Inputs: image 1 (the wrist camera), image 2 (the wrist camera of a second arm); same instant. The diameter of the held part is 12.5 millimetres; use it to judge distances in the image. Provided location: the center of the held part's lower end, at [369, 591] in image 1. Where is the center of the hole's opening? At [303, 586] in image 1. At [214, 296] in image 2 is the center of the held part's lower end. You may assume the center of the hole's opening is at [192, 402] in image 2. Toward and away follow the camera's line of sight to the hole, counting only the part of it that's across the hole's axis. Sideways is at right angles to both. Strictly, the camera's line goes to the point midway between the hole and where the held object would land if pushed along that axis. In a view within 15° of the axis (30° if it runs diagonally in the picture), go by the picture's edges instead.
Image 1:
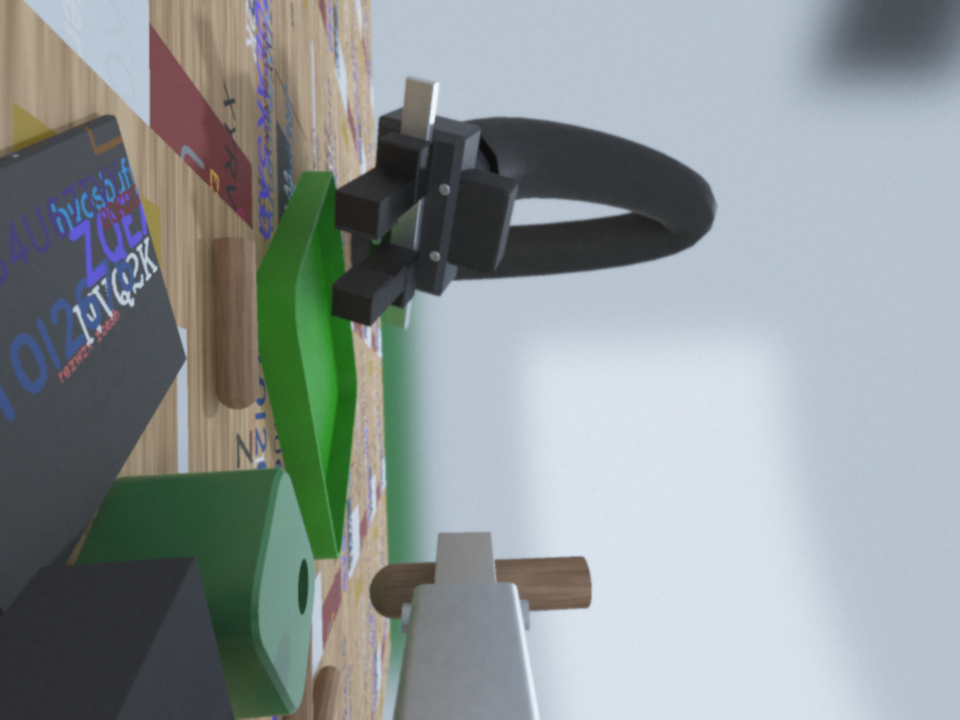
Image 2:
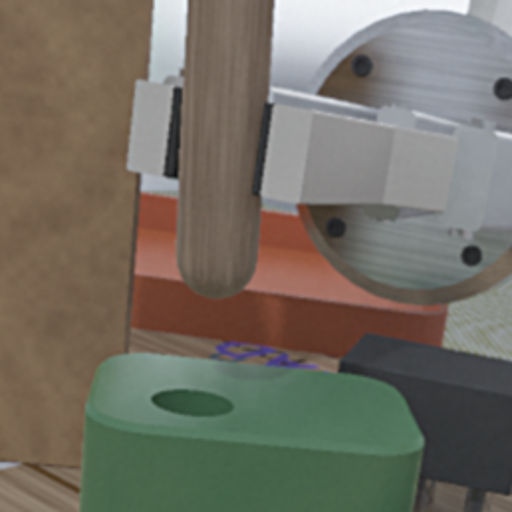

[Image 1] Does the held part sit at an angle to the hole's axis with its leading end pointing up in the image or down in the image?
Up
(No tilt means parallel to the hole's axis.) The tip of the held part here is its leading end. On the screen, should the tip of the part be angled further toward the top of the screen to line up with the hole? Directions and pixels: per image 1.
No
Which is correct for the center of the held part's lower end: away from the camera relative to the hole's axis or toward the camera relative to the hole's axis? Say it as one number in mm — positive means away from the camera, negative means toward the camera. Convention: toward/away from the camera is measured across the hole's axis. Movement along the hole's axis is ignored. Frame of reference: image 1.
-3.3
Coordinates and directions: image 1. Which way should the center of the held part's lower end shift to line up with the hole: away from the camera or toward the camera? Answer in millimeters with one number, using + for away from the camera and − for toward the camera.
3.3
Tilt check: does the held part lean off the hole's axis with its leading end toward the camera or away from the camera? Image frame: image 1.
Toward
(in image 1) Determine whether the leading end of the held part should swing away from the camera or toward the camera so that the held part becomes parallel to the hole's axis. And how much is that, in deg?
Away, 2 deg
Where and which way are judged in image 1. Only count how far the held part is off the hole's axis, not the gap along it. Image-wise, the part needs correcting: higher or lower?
Higher
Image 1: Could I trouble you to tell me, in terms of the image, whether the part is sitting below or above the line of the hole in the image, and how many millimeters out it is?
Below, 2.4 mm
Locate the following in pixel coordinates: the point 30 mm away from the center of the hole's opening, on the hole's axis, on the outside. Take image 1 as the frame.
[426, 577]
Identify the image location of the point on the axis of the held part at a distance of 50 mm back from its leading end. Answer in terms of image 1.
[571, 582]
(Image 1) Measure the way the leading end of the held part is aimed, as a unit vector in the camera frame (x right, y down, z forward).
[-0.99, 0.00, -0.13]
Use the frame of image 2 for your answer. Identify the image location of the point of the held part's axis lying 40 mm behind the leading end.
[230, 19]
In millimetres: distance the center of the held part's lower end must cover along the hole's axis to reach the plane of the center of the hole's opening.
16.3 mm
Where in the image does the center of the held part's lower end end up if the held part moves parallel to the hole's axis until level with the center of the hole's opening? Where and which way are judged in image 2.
[204, 396]
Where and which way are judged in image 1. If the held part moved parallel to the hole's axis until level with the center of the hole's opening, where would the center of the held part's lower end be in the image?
[300, 597]
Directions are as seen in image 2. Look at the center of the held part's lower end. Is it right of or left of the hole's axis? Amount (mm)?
Right, 1.8 mm
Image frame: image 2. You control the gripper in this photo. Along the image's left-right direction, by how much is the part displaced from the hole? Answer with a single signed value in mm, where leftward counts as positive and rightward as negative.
-1.8 mm
